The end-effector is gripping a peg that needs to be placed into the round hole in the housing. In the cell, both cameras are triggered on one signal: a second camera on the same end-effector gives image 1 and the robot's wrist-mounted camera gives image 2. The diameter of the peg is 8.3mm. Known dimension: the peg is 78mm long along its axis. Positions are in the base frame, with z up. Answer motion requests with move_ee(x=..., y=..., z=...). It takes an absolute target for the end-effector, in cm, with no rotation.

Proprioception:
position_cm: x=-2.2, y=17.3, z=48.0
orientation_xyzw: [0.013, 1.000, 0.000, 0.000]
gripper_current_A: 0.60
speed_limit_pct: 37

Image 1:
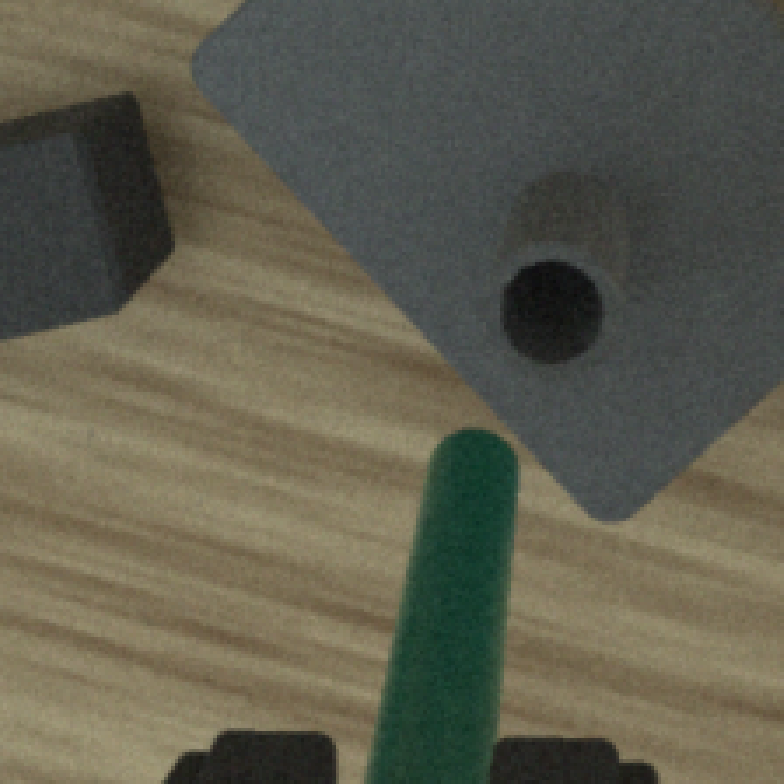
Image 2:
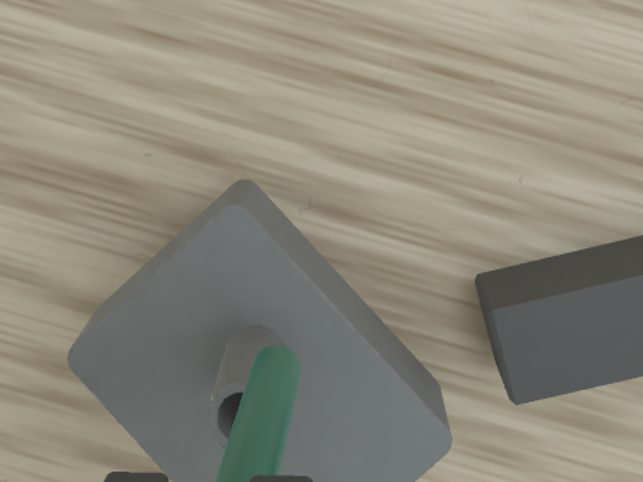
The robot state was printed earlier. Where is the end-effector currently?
x=-2.2, y=17.3, z=48.0

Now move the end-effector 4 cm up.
move_ee(x=-2.2, y=17.3, z=52.0)
